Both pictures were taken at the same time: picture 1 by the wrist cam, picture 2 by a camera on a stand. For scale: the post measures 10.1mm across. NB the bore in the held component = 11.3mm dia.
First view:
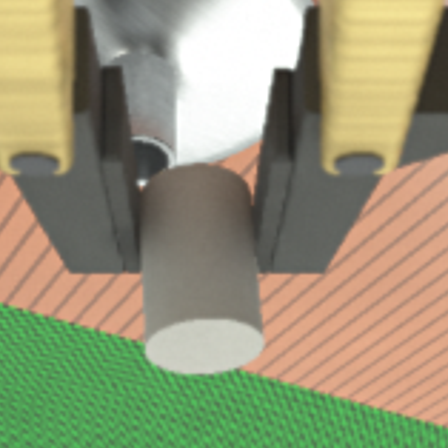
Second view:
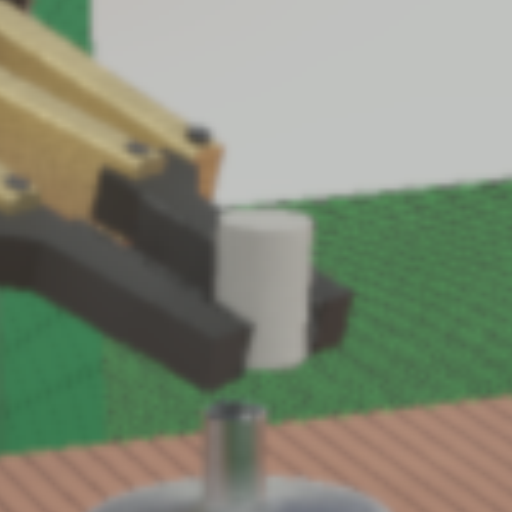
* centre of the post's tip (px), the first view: (137, 161)
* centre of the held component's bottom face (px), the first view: (194, 196)
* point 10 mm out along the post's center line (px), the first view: (137, 224)
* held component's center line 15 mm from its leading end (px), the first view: (201, 299)
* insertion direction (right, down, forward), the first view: [-0.01, -0.91, 0.42]
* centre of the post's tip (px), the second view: (233, 410)
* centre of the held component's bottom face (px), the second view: (257, 357)
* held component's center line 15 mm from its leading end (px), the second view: (263, 261)
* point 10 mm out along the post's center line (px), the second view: (232, 346)
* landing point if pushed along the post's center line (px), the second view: (258, 398)
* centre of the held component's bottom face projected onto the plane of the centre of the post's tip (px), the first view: (193, 154)
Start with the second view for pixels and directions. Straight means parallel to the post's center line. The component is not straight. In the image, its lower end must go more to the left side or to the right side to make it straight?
right
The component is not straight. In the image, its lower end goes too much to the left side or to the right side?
left
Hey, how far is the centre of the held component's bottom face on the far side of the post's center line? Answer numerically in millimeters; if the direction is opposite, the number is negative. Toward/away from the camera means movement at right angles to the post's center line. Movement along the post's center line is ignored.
6.3
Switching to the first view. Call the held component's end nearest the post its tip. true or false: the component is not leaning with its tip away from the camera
true
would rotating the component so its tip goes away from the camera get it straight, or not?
yes
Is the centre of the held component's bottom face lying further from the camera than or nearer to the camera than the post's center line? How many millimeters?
nearer, 1.4 mm
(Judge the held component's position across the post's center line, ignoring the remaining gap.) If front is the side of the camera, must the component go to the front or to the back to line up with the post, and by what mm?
To the back, 1.4 mm.
